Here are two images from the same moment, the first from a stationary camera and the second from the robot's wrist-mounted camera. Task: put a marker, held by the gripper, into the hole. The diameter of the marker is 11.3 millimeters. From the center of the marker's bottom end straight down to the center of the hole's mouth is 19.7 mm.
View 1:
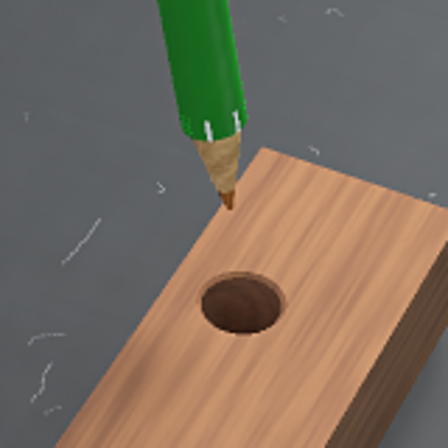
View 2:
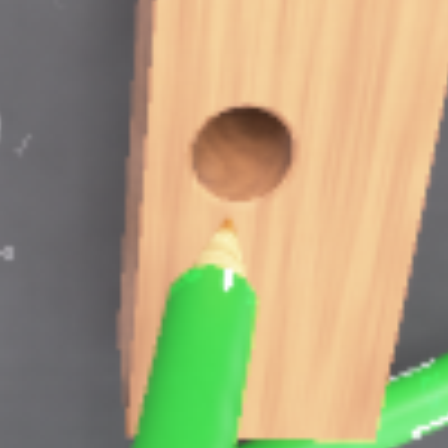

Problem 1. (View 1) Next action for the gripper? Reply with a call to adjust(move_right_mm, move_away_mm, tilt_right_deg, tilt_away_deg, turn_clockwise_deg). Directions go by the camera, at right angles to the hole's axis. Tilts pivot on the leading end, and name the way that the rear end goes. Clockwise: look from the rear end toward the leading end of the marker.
adjust(3.1, -3.1, 11, -3, 0)
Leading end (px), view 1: (229, 208)
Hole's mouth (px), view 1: (241, 302)
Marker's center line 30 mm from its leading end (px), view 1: (204, 69)
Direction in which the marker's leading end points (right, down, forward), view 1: [0.16, 0.77, 0.61]
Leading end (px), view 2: (228, 221)
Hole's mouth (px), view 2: (243, 158)
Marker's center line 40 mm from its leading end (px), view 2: (192, 408)
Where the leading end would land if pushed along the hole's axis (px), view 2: (215, 145)
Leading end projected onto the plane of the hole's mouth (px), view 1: (224, 289)
